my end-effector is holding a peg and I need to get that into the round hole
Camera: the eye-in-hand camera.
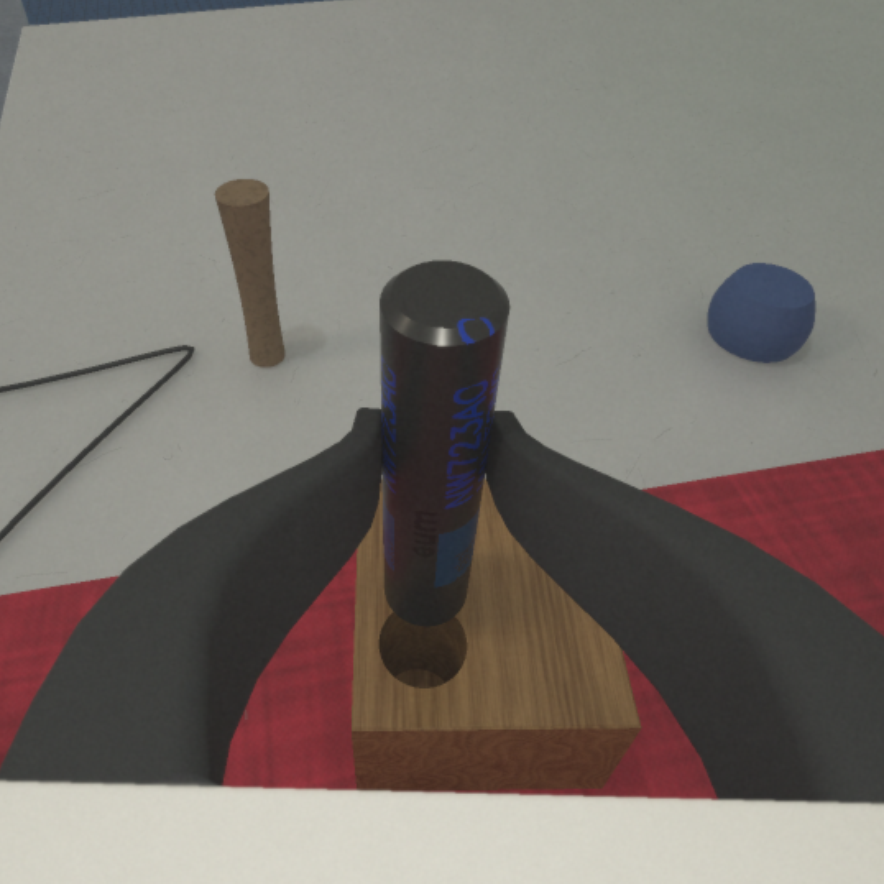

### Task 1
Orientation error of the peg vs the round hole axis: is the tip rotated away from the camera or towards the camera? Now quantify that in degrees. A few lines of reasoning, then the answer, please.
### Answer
Tip at [425, 589]
50 mm back along its center line: [432, 478]
If it were straight, that would be at [433, 476]
The difference has a component of 2.7 px towards the camera
At about 3.63 px/mm, that's 2.7 / 3.63 = 0.7 mm
Its top leans asin(0.7 / 50) = 1° that way, so its tip points away from the camera
Answer: Away, 1°
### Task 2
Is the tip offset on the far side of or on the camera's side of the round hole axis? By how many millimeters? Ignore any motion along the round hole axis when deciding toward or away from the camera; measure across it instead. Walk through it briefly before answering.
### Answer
Tip at [425, 589], round hole at [422, 643]
Gap along the axis ≈ 0.3 mm
Pushed straight in, it lands at [425, 590]
Its miss has a component of 52.6 px away from the camera
Scale that way ≈ 3.61 px/mm
Offset = 52.6 / 3.61 = 14.6 mm
Answer: Far side, 14.6 mm
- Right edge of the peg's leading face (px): [459, 593]
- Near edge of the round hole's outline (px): [419, 688]
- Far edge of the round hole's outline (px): [425, 601]
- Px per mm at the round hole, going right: 3.9
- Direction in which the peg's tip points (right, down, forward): [-0.01, 0.72, 0.69]
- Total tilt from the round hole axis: 1°
